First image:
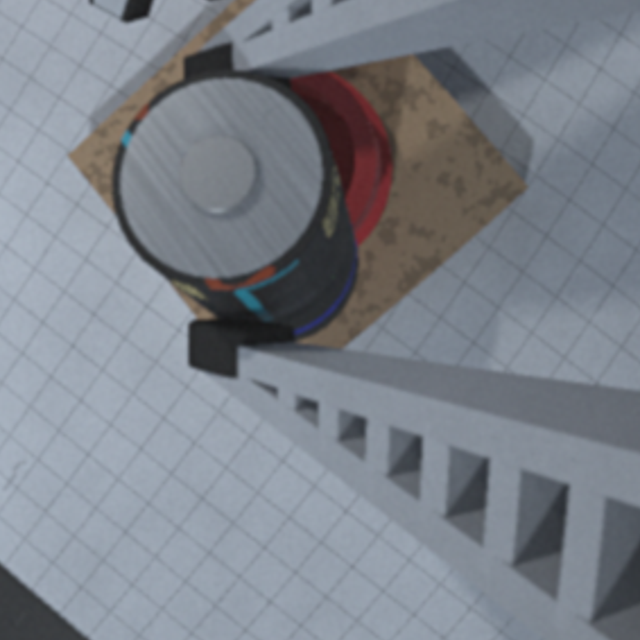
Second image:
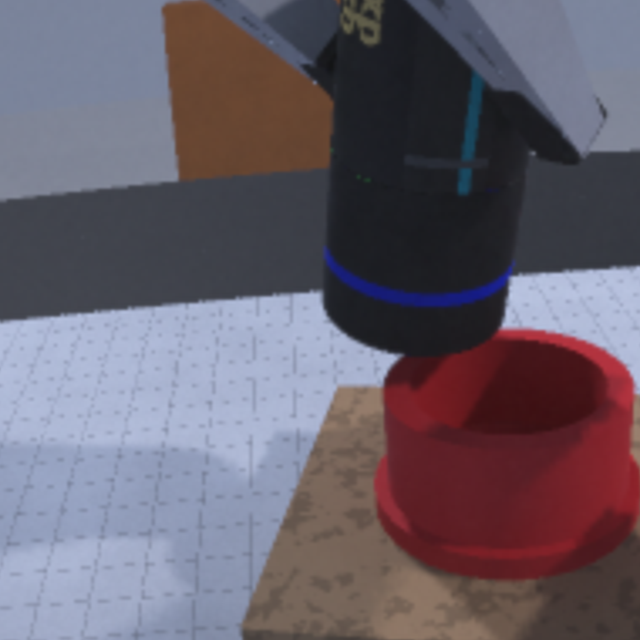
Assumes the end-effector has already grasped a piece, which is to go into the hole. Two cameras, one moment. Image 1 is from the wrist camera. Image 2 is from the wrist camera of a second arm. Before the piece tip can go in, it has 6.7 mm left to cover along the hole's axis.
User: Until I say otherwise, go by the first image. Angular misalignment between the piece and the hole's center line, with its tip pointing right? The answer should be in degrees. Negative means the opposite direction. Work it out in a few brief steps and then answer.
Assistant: Tip at [278, 262]
50 mm back along its center line: [219, 175]
If it were straight, that would be at [212, 262]
The difference has a component of 6.0 px right
At about 8.66 px/mm, that's 6.0 / 8.66 = 0.7 mm
Its tail end leans asin(0.7 / 50) = 1° that way, so its tip points left
Final answer: -1

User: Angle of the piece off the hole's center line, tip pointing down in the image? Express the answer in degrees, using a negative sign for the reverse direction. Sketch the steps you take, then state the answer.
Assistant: Tip at [278, 262]
50 mm back along its center line: [219, 175]
If it were straight, that would be at [212, 262]
The difference has a component of 87.6 px up in the image
At about 8.93 px/mm, that's 87.6 / 8.93 = 9.8 mm
Its tail end leans asin(9.8 / 50) = 11° that way, so its tip points down in the image
Final answer: +11

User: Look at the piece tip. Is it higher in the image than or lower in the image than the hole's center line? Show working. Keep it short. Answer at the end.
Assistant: Tip at [278, 262], hole at [275, 159]
Gap along the axis ≈ 6.7 mm
Pushed straight in, it lands at [284, 262]
Its miss has a component of 103.6 px down in the image
Scale that way ≈ 6.04 px/mm
Offset = 103.6 / 6.04 = 17.2 mm
Final answer: Lower
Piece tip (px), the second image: [413, 305]
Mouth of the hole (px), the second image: [508, 382]
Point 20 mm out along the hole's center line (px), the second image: [509, 244]
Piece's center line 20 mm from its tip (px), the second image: [427, 178]
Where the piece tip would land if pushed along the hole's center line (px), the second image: [415, 347]

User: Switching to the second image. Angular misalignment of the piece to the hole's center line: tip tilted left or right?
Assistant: Left

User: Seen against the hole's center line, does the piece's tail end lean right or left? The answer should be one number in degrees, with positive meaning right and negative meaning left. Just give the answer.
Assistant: +7
